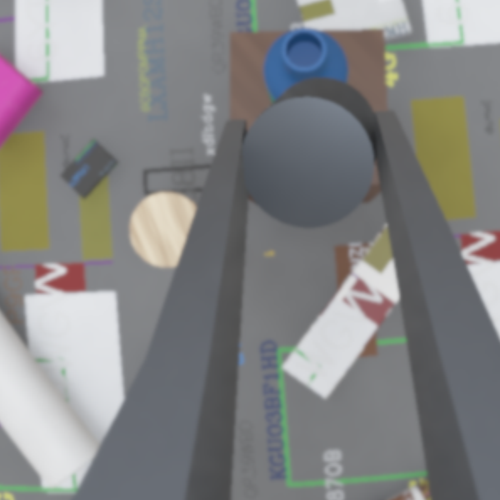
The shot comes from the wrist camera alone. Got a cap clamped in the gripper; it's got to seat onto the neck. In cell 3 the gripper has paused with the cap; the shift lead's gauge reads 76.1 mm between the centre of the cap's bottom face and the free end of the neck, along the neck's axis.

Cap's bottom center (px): [322, 132]
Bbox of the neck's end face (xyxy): [281, 28, 326, 71]
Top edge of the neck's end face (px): [304, 27]
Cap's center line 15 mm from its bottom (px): [310, 155]
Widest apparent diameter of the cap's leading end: 112 px
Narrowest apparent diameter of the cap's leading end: 109 px
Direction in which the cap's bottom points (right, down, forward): [0.15, -0.18, 0.97]
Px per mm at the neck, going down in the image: 4.1
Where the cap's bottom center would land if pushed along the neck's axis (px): [321, 178]

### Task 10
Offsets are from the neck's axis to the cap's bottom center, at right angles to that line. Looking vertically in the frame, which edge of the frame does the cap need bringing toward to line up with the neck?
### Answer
The top edge

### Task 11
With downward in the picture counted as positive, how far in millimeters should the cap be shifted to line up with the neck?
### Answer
-30.6 mm

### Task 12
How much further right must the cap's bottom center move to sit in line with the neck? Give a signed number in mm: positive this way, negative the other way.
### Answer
-3.7

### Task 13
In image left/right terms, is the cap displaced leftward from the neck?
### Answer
No

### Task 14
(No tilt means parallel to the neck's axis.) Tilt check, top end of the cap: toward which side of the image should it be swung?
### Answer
Right

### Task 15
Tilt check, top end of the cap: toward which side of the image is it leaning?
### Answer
Left

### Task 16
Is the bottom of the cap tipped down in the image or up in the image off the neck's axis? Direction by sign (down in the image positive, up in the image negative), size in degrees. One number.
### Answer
-19

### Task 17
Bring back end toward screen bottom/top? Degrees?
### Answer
Toward screen top, 19°
